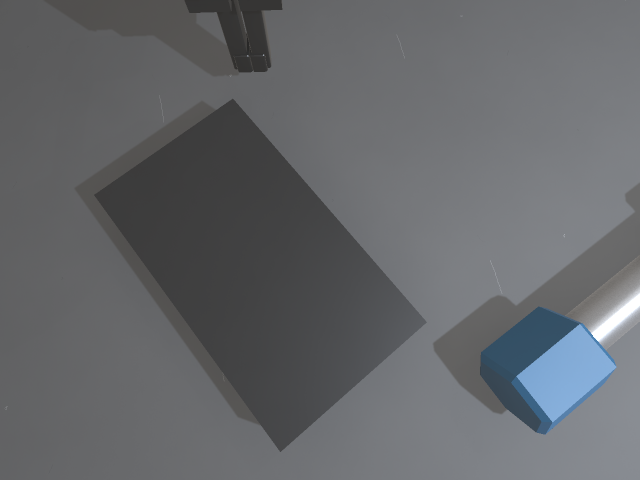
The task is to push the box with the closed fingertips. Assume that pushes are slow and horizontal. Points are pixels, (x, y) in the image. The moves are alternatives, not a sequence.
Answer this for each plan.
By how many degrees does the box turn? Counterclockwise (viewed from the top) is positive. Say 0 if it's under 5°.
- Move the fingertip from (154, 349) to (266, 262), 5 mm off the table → 0
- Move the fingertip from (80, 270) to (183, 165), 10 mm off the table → -28
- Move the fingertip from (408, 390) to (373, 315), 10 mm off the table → 9
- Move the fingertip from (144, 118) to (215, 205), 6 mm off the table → 0
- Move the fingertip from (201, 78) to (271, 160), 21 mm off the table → -15
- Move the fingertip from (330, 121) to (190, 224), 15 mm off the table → 37
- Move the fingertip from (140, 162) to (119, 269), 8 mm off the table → 26
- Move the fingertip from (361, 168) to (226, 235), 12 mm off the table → 31
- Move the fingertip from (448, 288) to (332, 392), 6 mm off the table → -31
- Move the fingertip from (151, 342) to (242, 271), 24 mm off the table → 0
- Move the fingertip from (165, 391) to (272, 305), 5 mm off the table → 21
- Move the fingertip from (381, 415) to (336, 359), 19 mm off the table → 0
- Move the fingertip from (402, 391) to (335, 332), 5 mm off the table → 0
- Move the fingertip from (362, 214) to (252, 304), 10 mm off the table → -28
